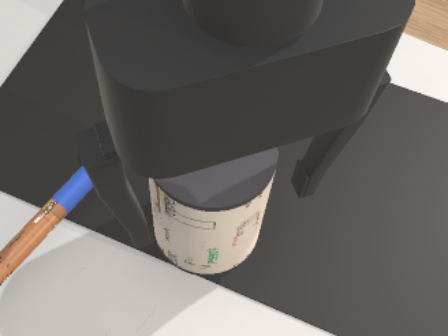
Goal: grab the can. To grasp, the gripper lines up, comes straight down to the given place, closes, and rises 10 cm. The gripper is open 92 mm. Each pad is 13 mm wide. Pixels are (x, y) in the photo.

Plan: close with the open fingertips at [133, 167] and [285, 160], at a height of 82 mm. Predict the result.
It's held firmly, and lifts cleanly.
